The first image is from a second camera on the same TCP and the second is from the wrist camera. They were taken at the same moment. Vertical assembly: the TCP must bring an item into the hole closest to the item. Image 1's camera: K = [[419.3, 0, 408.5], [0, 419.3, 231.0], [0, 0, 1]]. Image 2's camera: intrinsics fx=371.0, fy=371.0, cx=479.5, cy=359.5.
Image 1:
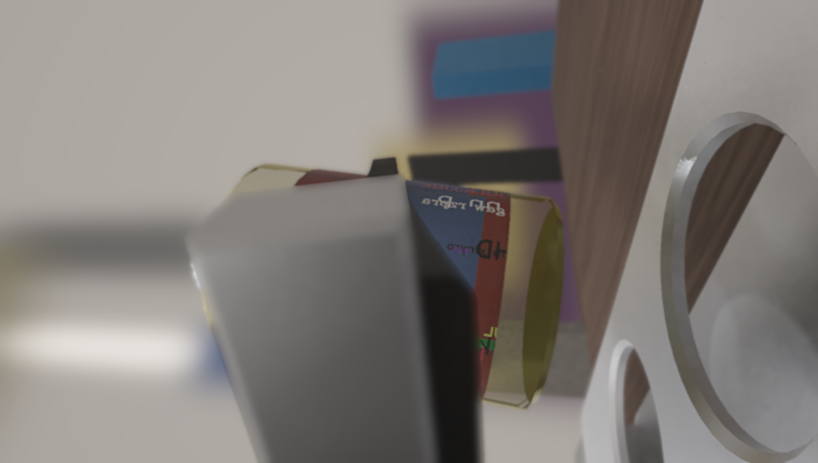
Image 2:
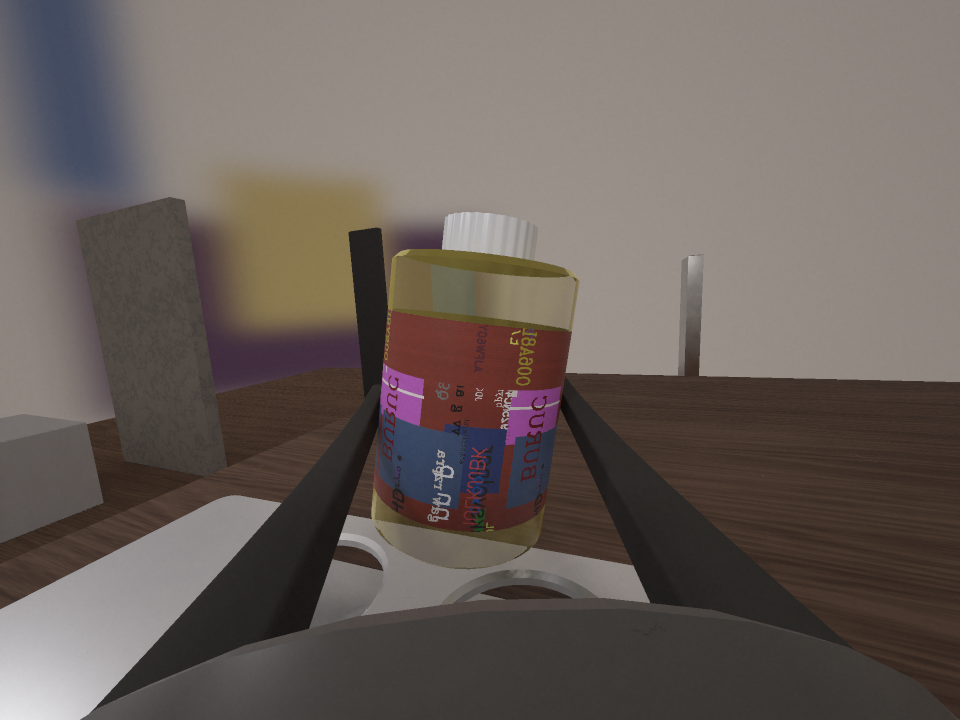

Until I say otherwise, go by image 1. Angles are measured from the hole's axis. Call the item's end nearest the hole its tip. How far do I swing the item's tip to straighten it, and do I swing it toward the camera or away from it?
5°, toward the camera
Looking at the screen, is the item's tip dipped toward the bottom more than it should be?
Yes
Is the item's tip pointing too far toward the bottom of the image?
Yes
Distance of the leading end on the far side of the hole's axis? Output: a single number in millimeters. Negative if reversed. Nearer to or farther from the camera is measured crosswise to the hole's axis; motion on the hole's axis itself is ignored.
26.9
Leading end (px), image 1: (539,301)
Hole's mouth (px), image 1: (718,280)
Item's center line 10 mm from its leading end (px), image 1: (502,295)
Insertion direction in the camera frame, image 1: [0.97, -0.01, -0.23]
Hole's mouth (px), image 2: (524,644)
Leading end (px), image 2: (457,514)
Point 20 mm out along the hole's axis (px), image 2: (522,584)
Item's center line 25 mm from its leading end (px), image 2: (465,444)
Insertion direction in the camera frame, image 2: [0.05, 0.99, 0.15]
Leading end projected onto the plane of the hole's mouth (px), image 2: (462,597)
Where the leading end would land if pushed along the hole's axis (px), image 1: (668,304)
